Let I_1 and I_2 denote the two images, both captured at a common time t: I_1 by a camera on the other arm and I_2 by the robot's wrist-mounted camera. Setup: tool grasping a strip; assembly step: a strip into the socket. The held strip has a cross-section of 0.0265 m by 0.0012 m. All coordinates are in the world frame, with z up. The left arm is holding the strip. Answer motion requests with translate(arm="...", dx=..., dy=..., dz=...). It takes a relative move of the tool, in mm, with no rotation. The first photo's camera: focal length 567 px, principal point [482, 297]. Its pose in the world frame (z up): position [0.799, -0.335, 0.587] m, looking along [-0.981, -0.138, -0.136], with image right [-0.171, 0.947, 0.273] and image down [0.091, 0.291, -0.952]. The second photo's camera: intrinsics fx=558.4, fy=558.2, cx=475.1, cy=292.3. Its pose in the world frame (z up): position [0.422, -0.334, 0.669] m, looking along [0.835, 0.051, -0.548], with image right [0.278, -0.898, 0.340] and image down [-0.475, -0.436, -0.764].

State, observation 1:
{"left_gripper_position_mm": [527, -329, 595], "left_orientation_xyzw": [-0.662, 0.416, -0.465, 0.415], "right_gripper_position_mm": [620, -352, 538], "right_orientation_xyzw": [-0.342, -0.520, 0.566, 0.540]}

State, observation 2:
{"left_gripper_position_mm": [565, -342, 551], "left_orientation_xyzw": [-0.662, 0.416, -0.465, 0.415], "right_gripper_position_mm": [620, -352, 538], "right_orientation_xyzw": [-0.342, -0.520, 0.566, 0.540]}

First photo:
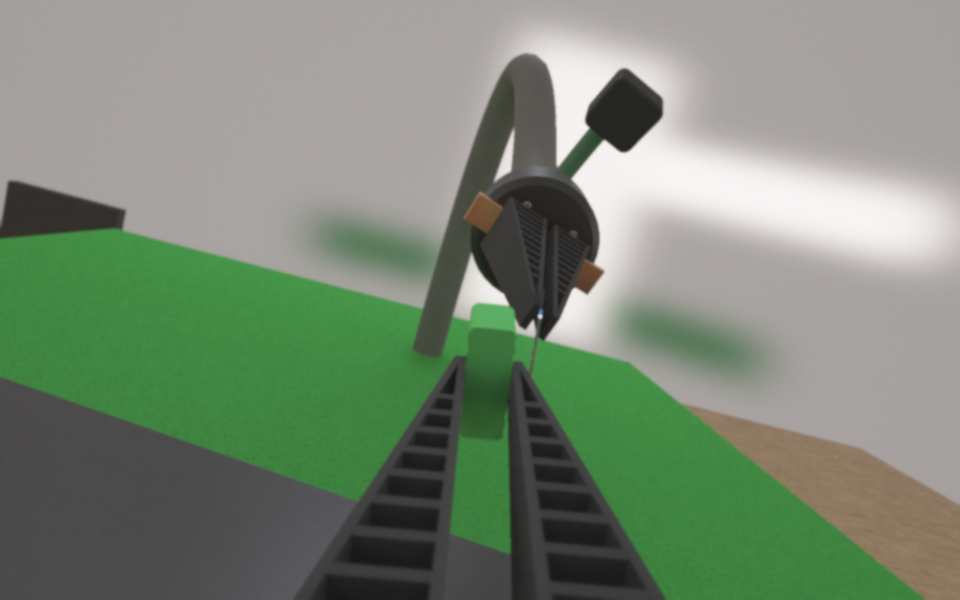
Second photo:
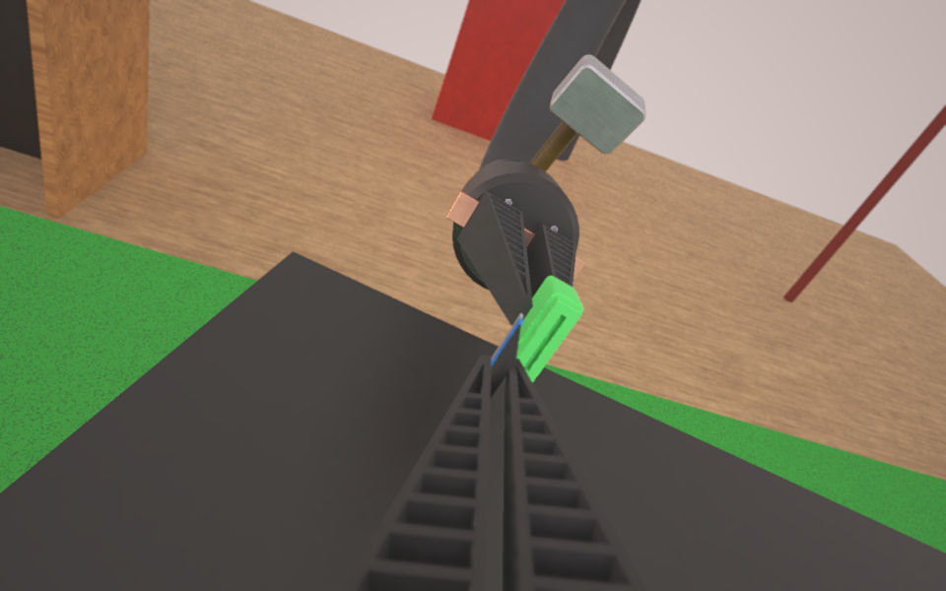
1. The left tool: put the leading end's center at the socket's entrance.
translate(arm="left", dx=14, dy=-15, dz=-2)
